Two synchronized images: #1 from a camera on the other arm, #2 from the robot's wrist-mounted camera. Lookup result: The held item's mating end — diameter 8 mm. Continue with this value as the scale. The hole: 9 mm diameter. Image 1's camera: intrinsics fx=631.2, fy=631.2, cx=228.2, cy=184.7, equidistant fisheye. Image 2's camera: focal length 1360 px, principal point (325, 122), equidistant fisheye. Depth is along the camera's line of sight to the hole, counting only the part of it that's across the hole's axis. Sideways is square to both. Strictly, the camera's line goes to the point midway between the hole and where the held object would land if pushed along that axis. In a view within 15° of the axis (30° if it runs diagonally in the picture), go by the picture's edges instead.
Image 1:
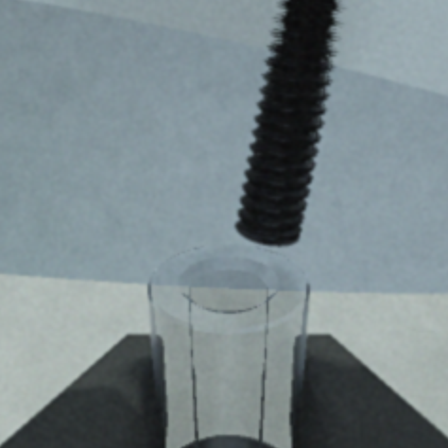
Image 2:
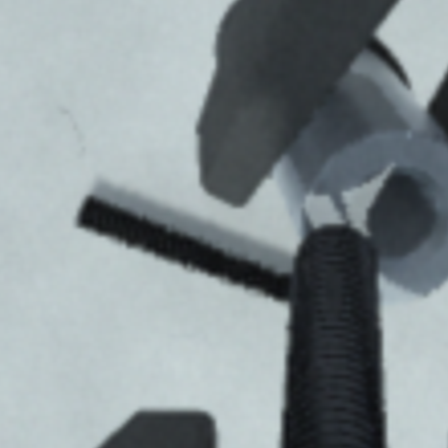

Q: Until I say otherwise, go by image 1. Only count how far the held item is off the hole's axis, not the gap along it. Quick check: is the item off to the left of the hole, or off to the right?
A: It's off to the right.
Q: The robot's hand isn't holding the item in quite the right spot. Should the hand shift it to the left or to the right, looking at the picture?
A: It should shift it to the left.
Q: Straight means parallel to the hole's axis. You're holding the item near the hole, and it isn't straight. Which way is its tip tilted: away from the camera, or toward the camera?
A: toward
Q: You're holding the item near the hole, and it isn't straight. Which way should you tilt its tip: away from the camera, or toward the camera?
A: away
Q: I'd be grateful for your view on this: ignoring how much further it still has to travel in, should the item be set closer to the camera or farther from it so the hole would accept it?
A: closer
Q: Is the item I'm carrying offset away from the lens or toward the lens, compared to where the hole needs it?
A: It's offset away from the lens.
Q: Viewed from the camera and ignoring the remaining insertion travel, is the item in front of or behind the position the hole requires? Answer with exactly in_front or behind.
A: behind
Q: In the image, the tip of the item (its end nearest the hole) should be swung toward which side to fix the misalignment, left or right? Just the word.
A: right
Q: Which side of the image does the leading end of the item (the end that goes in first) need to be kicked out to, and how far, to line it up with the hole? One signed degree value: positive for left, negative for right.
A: -9°
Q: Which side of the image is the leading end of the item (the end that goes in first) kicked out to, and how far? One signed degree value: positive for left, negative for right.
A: 9°
